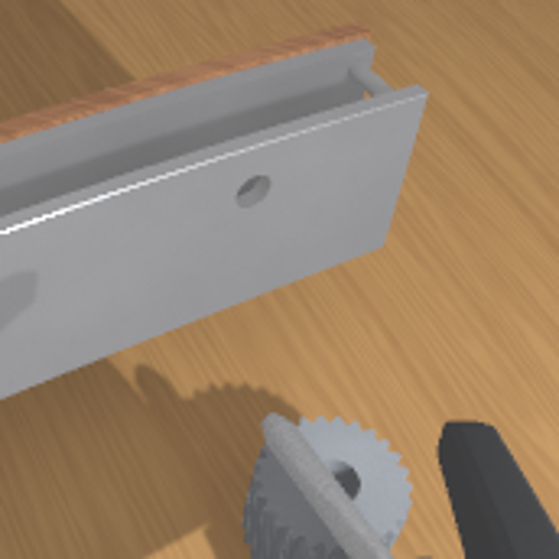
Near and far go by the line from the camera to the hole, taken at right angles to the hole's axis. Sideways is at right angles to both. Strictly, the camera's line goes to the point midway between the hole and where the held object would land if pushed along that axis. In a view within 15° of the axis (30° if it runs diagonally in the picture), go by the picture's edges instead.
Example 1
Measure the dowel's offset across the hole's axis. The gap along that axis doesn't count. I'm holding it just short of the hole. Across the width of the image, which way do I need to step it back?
To the right.

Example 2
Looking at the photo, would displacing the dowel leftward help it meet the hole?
No

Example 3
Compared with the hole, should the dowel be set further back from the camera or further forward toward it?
Further forward
